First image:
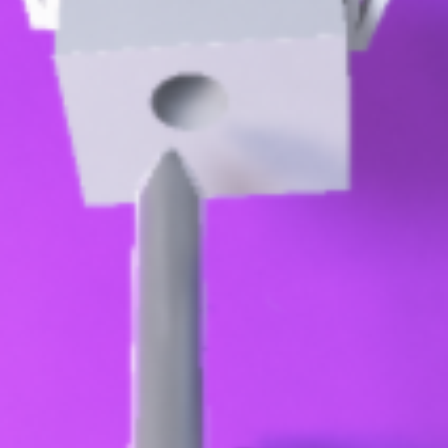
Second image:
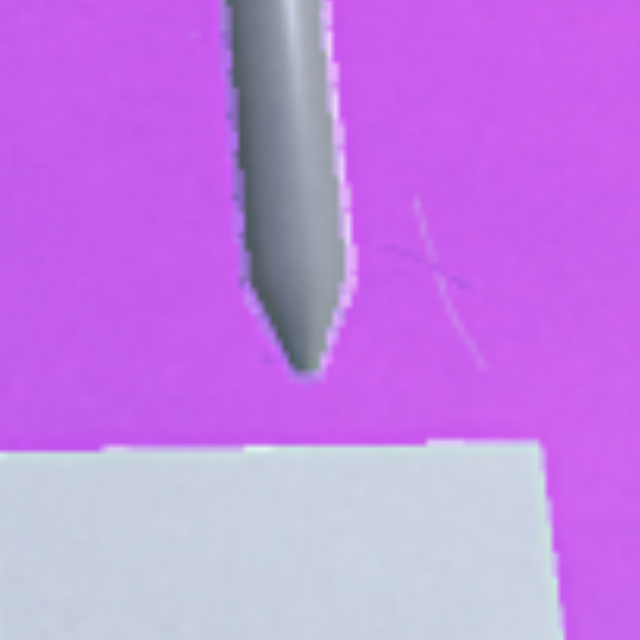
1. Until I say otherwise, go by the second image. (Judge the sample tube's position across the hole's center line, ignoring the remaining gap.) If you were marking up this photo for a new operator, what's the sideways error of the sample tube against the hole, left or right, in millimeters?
Right, 2.7 mm

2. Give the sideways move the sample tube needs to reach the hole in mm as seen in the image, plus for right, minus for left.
-2.7 mm
